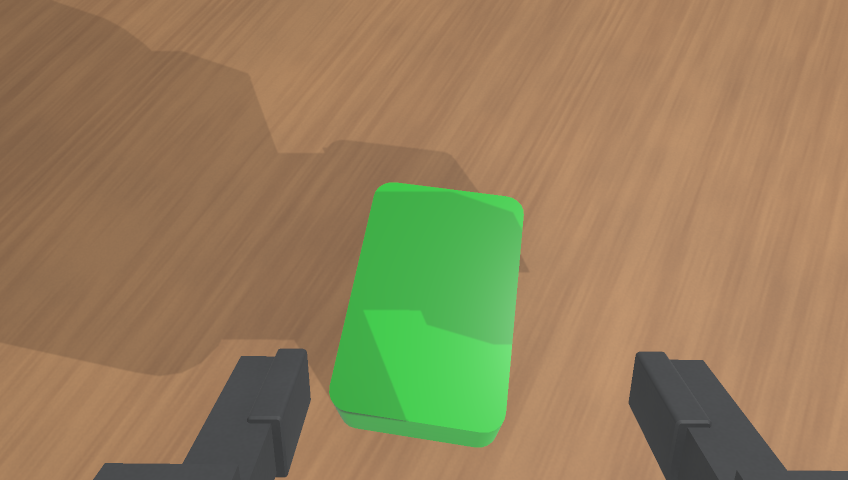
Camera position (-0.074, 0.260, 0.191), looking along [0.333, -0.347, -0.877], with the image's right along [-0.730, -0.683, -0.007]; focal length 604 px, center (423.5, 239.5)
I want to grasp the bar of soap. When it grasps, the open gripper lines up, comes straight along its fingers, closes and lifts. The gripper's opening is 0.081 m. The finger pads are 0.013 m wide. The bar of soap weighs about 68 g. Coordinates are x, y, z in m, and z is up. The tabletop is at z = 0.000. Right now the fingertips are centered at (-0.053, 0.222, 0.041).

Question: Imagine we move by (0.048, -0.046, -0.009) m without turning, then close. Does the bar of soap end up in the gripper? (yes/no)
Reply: no

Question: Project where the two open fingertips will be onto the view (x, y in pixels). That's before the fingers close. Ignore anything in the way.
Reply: (322, 176) and (578, 178)

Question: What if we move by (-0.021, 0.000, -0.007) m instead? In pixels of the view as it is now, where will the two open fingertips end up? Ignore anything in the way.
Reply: (368, 438) and (693, 441)

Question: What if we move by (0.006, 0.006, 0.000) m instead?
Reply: (275, 379) and (598, 382)

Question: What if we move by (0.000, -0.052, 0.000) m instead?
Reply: (447, 242) and (735, 244)

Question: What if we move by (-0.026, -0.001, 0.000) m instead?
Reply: (382, 445) and (723, 449)
